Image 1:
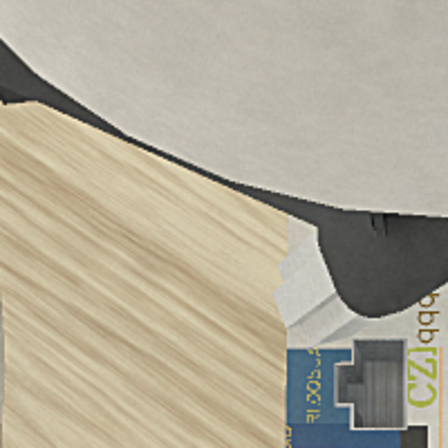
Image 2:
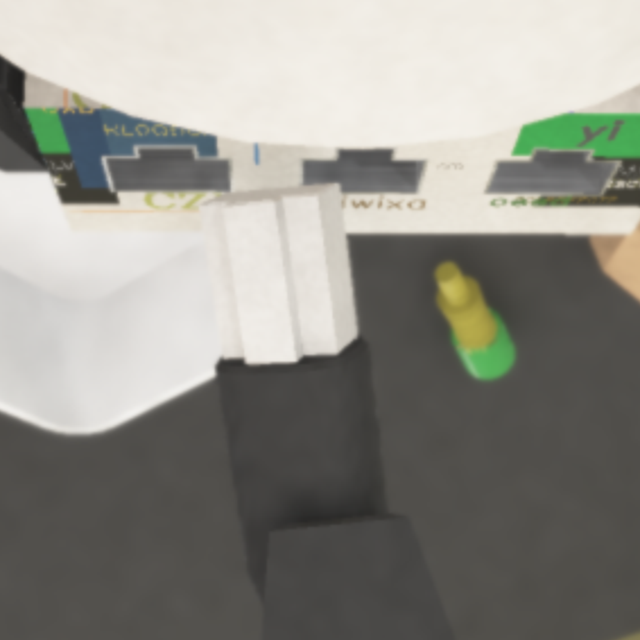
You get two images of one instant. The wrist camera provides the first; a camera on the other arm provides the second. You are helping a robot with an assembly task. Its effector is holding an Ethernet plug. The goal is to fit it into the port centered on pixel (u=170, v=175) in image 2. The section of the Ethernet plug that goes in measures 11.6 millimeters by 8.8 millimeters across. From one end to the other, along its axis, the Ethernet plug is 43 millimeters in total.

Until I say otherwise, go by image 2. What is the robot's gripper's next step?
Swing the Ethernet plug's rear end 9° to the left and 33° nearer to the camera, pivoting on its tip. Twist it 23° clockwise, as seen from its rear end. Move the Ethernet plug 9.6 mm to the left and 8.7 mm further from the camera. Then slide it straight in.
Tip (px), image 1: (313, 301)
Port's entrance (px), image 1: (379, 384)
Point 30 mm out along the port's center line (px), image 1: (359, 338)
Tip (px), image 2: (269, 192)
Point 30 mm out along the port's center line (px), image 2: (164, 466)
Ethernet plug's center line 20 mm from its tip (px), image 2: (298, 398)
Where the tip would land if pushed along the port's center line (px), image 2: (269, 134)
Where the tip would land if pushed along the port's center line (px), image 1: (319, 312)
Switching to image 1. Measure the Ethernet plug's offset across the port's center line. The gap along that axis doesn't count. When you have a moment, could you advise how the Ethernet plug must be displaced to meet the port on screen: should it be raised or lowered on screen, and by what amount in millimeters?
Lowered, 10.0 mm
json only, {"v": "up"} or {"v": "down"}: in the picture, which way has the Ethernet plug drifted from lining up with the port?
{"v": "up"}
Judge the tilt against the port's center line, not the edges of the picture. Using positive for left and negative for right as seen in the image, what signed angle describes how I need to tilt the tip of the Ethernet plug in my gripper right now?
-33°
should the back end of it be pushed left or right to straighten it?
left
